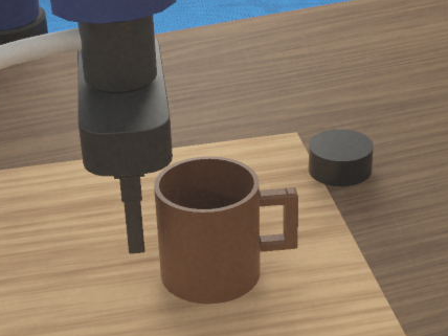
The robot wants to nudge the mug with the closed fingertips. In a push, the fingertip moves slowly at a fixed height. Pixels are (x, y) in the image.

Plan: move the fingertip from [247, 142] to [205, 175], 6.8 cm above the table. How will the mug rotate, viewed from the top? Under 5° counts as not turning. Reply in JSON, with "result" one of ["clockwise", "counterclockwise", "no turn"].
{"result": "counterclockwise"}
